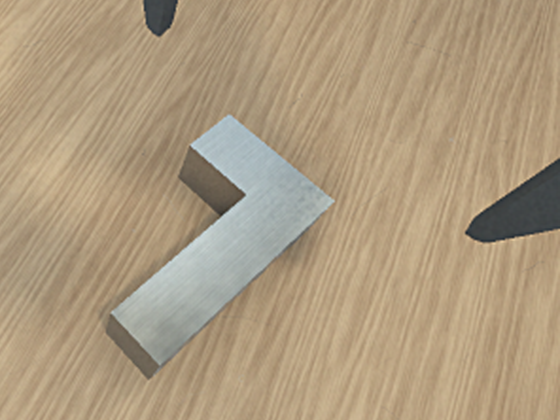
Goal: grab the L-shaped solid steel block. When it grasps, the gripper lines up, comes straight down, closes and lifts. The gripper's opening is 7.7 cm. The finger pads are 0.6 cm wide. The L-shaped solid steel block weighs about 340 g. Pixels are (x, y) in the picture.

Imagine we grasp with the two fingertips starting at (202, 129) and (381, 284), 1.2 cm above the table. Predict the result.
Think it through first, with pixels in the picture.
Way in: clear.
The fingers overlap it by 0.9 cm from their tips.
Width at the pads: 4.5 cm
Once gripped, the pads press on it head-on.
Weight: about 340 g
Center of mass: (222, 241), 2.7 cm horizontally from the middle of where it's gripped
The pads can hold that.
Answer: It's held firmly, and lifts cleanly.
